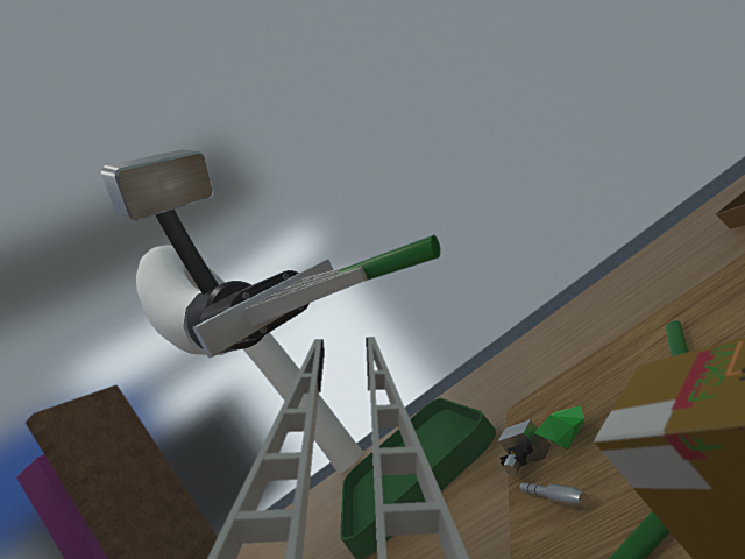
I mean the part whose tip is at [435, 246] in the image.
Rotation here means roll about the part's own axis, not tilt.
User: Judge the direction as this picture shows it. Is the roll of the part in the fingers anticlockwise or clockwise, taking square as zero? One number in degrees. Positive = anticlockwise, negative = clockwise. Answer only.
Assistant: -27
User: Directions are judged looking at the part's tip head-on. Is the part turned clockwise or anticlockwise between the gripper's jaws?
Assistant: clockwise
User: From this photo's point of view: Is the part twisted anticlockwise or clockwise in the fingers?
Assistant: clockwise
